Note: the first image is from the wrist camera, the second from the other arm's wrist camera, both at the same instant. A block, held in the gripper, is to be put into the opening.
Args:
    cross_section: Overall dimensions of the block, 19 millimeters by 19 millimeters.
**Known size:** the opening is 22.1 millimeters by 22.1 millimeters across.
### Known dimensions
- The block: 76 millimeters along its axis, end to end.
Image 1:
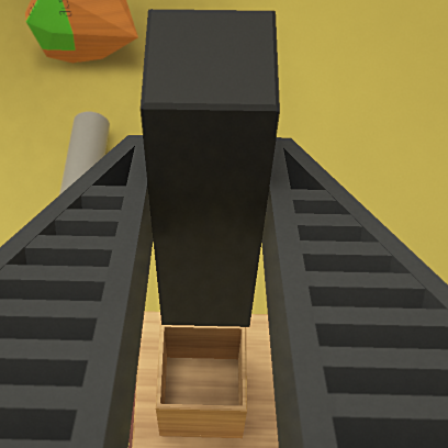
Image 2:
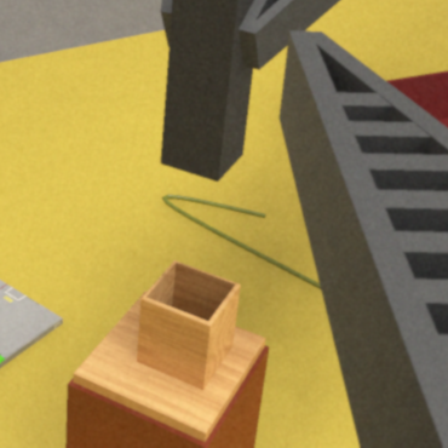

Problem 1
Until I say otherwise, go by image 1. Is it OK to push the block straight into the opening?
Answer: Yes. It's lined up and straight, so push it straight in.

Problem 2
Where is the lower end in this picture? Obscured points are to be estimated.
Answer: (206, 287)

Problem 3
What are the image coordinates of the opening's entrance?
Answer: (202, 365)

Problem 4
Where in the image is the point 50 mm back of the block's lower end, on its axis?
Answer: (208, 158)

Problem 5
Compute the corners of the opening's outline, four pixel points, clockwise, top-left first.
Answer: (164, 326), (241, 328), (242, 405), (160, 403)

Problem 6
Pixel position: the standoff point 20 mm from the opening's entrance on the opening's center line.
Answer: (202, 337)

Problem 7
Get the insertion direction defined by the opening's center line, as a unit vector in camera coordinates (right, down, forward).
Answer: [0.01, 0.55, 0.84]

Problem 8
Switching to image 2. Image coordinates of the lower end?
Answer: (202, 160)

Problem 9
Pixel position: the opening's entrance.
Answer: (191, 290)

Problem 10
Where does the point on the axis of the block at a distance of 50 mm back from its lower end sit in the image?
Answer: (217, 6)

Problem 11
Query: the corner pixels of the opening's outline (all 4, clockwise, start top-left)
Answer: (175, 262), (235, 284), (208, 321), (146, 297)

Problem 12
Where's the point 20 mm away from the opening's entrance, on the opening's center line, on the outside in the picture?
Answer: (196, 240)

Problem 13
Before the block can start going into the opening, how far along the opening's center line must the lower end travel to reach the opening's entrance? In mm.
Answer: 49 mm

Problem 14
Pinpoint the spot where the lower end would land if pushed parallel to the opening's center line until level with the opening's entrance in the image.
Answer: (189, 289)

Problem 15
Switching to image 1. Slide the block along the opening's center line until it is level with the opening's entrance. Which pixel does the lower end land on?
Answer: (204, 365)
